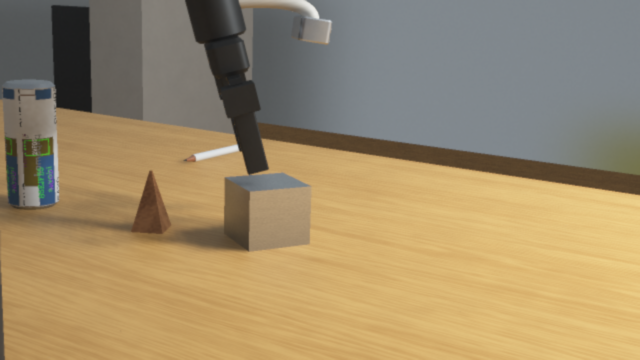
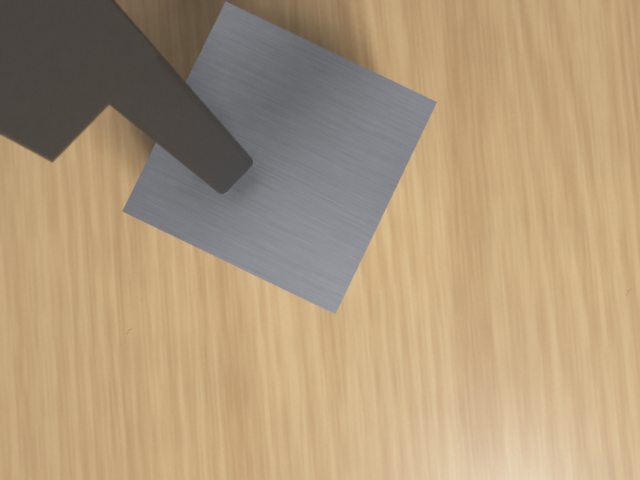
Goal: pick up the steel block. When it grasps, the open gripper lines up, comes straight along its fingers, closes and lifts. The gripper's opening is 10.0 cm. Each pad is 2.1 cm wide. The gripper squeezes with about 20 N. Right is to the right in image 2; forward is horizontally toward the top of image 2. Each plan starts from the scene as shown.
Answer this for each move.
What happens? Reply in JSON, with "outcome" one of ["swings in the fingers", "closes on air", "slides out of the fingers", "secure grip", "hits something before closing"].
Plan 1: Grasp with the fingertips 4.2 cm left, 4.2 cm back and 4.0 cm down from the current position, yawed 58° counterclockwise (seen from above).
{"outcome": "slides out of the fingers"}
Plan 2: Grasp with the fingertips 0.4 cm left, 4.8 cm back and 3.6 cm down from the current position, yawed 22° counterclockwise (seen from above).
{"outcome": "swings in the fingers"}
